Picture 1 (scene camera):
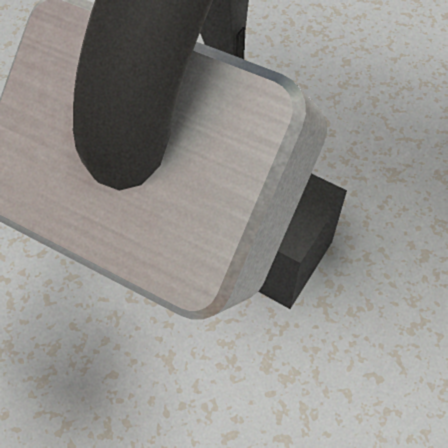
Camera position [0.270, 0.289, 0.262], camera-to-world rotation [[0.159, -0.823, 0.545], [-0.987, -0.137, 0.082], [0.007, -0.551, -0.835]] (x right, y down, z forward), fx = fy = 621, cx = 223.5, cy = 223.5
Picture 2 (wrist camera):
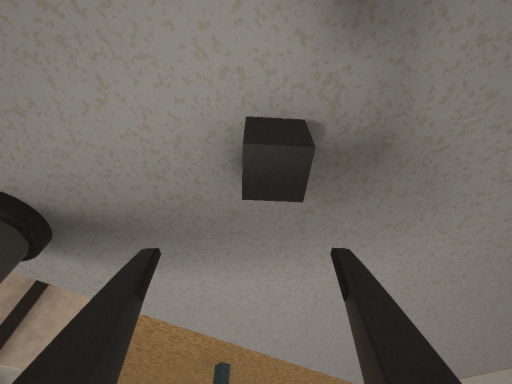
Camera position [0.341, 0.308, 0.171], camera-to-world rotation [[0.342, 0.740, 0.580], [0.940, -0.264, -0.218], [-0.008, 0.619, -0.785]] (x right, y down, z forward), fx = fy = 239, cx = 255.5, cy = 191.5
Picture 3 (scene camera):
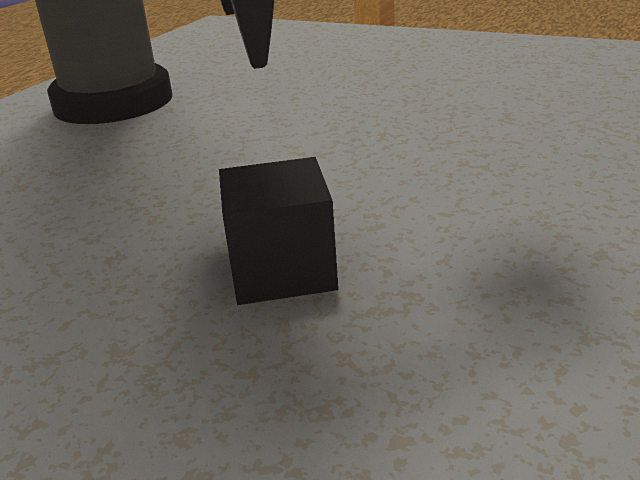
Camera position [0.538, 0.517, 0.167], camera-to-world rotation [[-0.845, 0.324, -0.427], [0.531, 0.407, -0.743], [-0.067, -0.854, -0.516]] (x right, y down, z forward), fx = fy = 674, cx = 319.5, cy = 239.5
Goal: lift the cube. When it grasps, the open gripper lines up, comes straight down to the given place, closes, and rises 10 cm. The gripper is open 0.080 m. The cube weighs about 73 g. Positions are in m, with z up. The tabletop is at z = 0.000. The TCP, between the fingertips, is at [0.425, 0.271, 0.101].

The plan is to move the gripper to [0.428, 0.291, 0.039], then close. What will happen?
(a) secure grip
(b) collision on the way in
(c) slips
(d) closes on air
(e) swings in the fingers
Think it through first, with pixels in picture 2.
Open fingertips: [218, 171] and [339, 170]
Their height above the table: 0.039 m
Way in: clear.
The fingers overlap it by 0.005 m from their tips.
Width at the pads: 0.043 m
Once gripped, the pads press on it head-on.
Weight: about 73 g
Center of mass: [274, 158], 0.001 m horizontally from the middle of where it's gripped
The pads can hold that.
Answer: a

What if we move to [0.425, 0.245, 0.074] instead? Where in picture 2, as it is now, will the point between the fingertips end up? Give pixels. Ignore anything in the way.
[205, 222]

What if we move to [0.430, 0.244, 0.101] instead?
[198, 268]

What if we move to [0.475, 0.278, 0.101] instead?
[288, 299]

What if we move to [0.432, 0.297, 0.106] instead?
[304, 257]
